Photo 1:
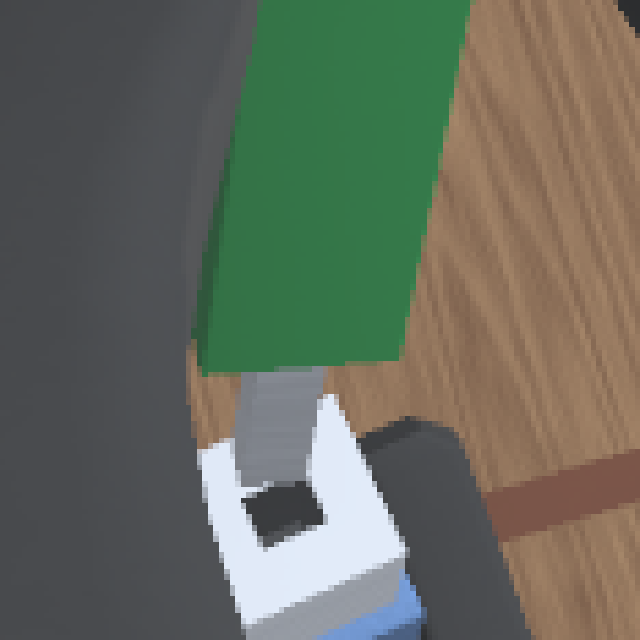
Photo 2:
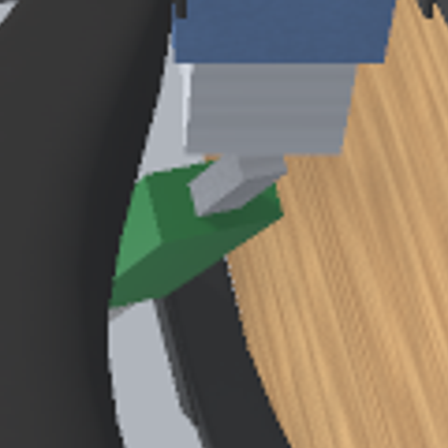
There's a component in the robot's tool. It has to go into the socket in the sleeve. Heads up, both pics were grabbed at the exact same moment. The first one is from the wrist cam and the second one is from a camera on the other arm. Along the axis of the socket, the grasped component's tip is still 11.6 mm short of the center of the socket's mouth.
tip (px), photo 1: (268,464)
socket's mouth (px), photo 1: (284,510)
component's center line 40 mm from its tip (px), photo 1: (337,40)
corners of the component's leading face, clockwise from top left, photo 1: (231,445), (296,440), (305,482), (239,488)
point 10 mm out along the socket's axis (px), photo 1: (287,474)
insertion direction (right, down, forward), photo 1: [0.05, 0.49, 0.87]
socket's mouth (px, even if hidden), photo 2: (259,94)
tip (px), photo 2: (261,159)
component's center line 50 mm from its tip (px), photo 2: (123,266)
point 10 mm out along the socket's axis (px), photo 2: (251,156)
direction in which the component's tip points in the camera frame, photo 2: [0.21, -0.39, -0.89]
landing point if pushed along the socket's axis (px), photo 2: (270,86)
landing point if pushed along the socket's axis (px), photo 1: (265,506)
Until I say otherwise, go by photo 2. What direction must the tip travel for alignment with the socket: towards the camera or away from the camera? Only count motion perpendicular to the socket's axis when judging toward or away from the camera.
towards
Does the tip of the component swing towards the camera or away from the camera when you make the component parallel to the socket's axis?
away
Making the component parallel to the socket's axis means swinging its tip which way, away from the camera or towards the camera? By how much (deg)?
away, 14.1 degrees
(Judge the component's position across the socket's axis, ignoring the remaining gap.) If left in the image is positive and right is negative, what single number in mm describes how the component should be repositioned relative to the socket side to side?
+0.9 mm
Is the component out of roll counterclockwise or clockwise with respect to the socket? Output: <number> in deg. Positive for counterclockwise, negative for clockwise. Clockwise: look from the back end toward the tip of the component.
-15.8
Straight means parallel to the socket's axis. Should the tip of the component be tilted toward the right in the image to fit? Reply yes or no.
no
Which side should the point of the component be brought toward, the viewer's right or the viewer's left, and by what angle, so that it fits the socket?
The viewer's left, 14.7°
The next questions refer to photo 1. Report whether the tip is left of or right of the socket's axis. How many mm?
left, 1.2 mm
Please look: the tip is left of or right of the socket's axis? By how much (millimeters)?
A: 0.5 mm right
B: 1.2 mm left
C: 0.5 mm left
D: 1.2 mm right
B
